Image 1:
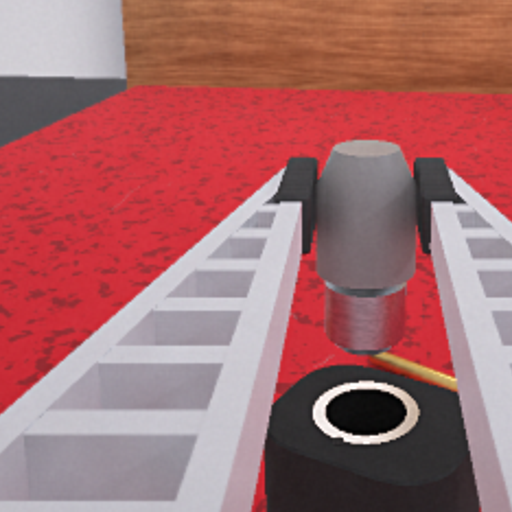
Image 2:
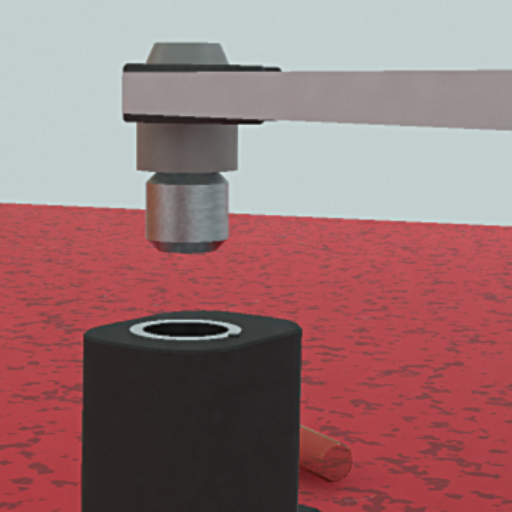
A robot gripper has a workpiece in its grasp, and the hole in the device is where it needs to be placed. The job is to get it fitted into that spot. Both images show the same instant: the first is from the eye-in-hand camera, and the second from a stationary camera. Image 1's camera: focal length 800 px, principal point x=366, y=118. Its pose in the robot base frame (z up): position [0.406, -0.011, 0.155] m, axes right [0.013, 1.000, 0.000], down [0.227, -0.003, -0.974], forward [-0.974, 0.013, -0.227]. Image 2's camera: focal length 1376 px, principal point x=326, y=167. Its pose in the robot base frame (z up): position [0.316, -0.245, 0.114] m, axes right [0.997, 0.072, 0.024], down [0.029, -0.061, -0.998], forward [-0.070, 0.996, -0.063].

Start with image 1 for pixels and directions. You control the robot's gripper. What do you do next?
It's lined up and straight, so guide it straight in.
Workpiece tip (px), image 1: x=365, y=341
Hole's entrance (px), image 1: x=365, y=411
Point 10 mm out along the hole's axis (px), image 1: x=365, y=361
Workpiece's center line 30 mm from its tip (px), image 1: x=366, y=180
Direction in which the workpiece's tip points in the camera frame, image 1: [-0.01, 0.98, 0.21]
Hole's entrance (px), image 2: x=185, y=329
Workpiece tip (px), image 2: x=187, y=250
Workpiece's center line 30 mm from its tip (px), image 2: x=187, y=77
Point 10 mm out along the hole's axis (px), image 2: x=186, y=272
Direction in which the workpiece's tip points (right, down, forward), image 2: [-0.01, 1.00, 0.06]
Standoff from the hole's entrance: 14.0 mm
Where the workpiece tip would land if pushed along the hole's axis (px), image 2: x=185, y=329
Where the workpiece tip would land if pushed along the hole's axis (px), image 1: x=365, y=411

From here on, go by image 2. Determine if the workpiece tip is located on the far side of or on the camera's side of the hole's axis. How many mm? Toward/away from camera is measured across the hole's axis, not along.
Camera's side, 0.1 mm
